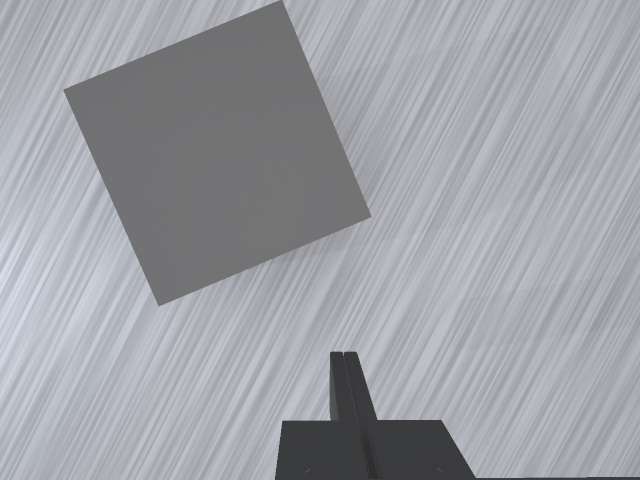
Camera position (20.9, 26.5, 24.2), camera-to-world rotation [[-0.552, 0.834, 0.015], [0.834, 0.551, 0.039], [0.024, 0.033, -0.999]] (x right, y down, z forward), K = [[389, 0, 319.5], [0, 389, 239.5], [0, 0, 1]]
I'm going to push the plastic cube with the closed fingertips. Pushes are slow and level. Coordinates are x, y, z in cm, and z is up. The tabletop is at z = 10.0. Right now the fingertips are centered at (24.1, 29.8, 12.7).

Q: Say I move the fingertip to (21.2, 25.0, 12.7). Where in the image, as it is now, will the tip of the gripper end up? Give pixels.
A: (260, 209)

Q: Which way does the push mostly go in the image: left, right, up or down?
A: up

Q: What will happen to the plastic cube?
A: It slides along with almost no turn.

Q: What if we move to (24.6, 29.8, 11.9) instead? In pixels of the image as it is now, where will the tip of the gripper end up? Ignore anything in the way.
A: (332, 381)

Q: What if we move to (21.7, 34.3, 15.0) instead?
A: (557, 432)
